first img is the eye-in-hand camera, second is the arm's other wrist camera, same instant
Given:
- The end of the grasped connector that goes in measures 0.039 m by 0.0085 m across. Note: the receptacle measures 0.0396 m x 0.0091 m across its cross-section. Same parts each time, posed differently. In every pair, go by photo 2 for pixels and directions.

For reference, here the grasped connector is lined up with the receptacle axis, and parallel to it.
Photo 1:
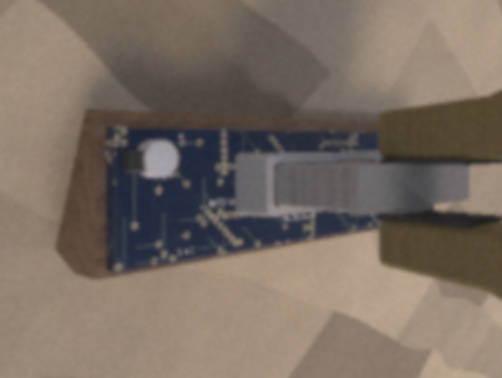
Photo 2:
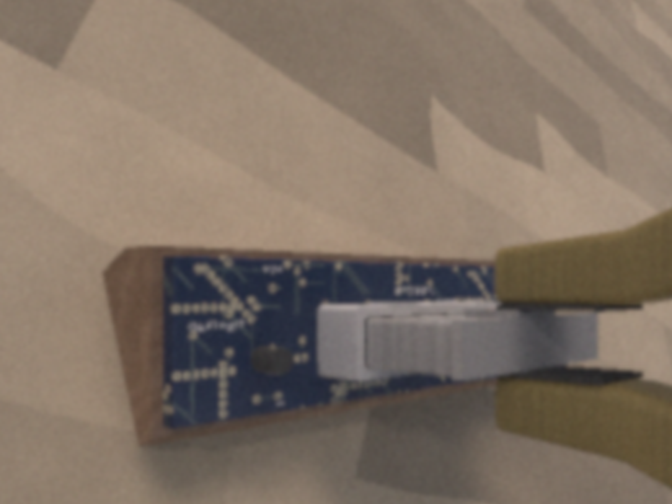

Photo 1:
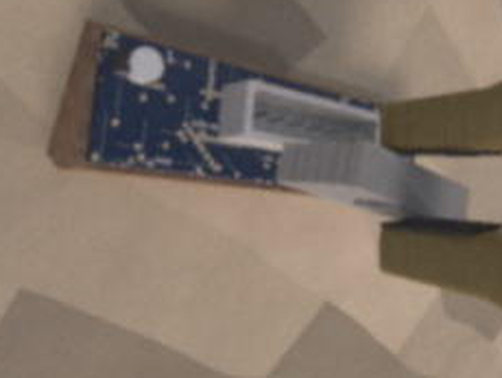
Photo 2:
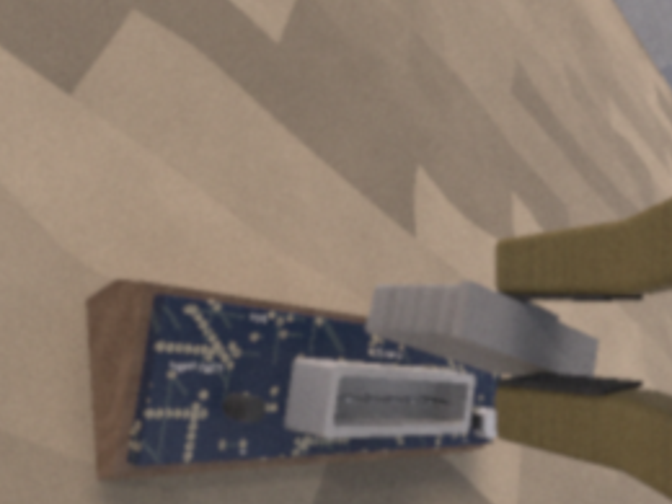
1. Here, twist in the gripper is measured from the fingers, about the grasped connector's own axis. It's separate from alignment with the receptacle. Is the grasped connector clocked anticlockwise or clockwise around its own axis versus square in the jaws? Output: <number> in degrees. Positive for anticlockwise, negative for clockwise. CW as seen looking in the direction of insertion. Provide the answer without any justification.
-16

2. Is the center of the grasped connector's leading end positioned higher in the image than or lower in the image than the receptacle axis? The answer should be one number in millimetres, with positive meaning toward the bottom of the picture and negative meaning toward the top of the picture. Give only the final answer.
-14

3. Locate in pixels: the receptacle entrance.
(408, 402)

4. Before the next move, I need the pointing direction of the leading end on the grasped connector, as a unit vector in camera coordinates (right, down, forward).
[-0.78, 0.00, 0.63]

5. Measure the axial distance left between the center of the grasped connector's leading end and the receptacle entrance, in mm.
7 mm
